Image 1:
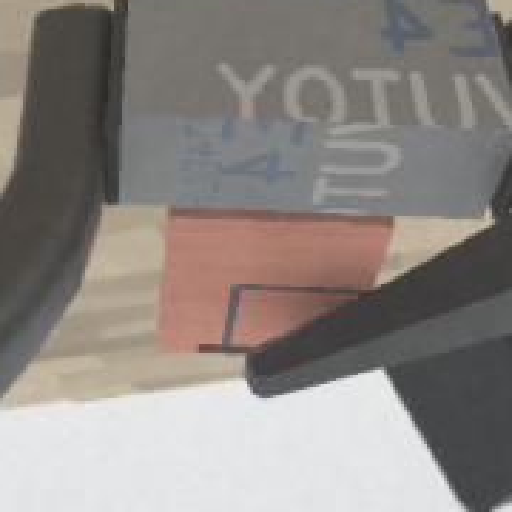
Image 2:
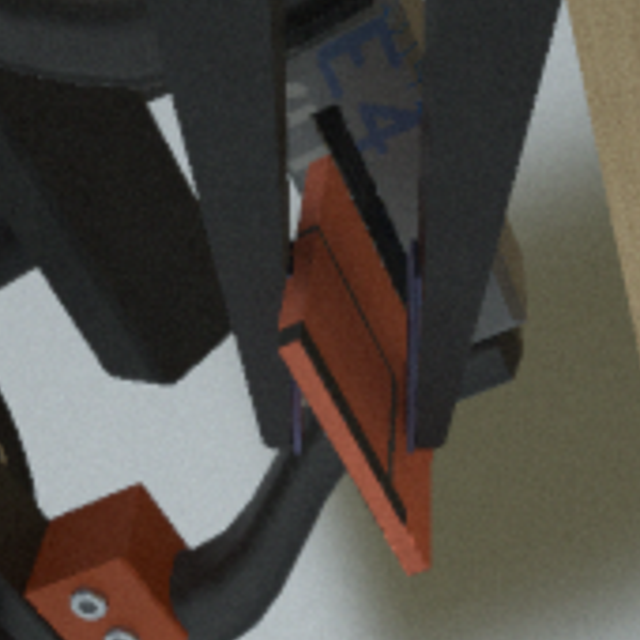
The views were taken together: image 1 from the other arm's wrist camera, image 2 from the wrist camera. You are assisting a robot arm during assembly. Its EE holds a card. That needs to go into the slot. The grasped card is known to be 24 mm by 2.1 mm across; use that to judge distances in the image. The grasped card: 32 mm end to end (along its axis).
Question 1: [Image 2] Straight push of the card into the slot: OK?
Yes. It's lined up and straight, so guide it straight in.
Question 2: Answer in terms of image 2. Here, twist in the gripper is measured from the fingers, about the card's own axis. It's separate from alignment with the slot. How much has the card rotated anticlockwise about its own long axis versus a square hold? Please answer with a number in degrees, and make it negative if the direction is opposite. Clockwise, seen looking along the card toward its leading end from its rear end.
26
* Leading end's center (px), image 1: (281, 212)
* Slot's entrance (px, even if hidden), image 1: (294, 159)
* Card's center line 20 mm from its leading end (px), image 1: (261, 301)
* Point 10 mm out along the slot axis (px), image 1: (282, 212)
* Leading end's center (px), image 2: (375, 273)
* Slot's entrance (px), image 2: (378, 224)
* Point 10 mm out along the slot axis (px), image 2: (374, 271)
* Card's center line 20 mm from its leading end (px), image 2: (365, 385)
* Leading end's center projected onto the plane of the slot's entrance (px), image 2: (379, 225)
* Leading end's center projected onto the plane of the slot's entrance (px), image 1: (292, 159)
